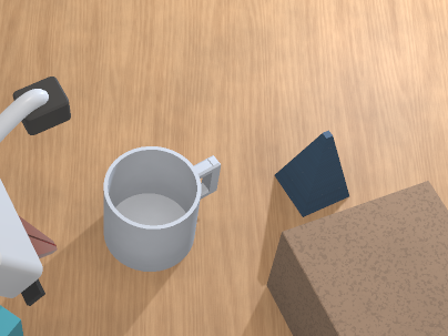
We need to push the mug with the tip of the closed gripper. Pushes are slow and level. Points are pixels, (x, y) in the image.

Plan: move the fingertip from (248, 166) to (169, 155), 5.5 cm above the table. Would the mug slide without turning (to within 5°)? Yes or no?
No
